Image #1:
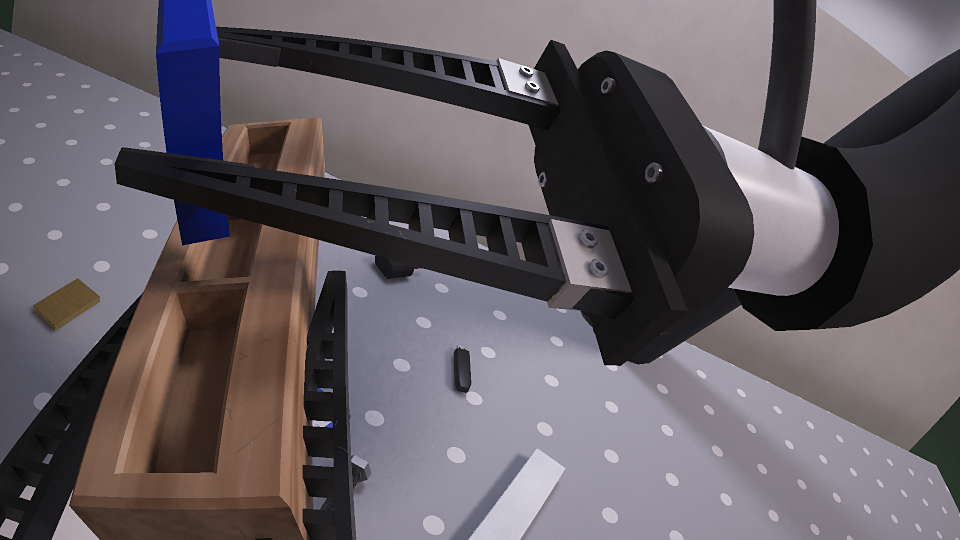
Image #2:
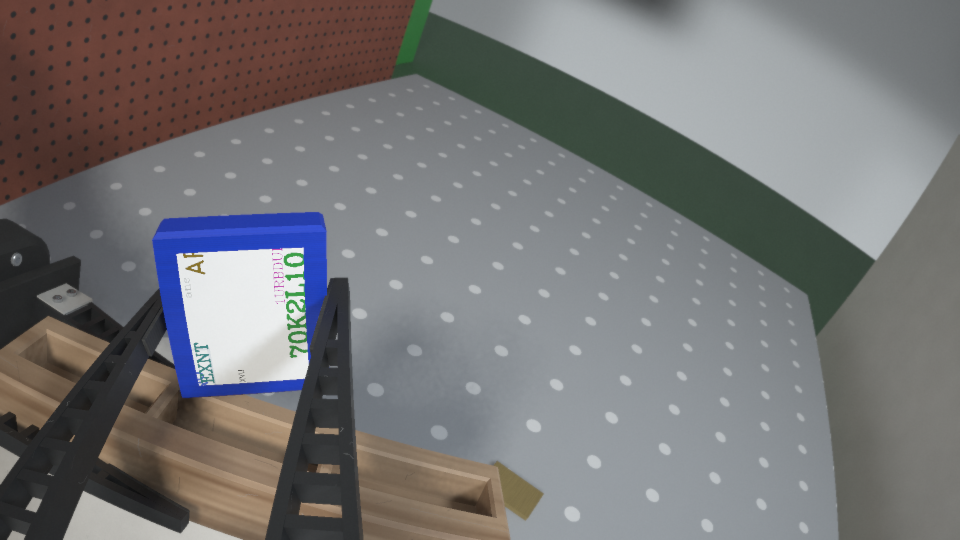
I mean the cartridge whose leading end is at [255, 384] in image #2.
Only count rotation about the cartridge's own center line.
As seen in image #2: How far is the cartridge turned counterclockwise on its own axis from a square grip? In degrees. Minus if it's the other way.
17.2

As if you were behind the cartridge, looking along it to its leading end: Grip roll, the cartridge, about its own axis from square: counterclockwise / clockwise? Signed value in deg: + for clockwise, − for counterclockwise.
-17.2

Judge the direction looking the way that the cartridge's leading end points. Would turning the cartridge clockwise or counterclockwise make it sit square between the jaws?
Clockwise

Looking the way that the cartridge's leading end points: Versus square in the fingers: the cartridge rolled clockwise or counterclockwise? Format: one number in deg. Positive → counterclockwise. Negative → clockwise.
17.2
